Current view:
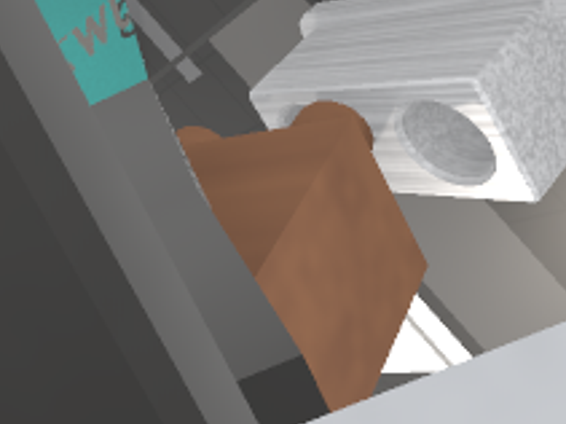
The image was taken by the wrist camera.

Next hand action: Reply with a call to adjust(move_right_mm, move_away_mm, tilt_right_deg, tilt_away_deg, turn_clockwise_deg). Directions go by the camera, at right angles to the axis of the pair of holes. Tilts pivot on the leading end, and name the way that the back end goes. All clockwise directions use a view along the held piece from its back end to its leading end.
adjust(8.0, -7.9, -8, 16, -3)
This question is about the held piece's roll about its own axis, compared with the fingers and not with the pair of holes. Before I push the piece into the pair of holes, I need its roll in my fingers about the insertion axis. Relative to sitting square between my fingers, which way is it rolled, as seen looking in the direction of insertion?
Counterclockwise
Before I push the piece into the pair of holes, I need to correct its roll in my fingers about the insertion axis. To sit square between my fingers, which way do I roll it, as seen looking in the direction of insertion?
Clockwise
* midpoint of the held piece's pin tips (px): (267, 142)
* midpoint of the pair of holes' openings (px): (374, 142)
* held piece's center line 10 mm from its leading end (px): (228, 198)
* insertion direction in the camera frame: [0.70, -0.60, 0.39]
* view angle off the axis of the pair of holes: 56°
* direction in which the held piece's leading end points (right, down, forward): [0.53, -0.55, 0.65]
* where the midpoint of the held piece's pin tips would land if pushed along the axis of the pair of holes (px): (288, 120)
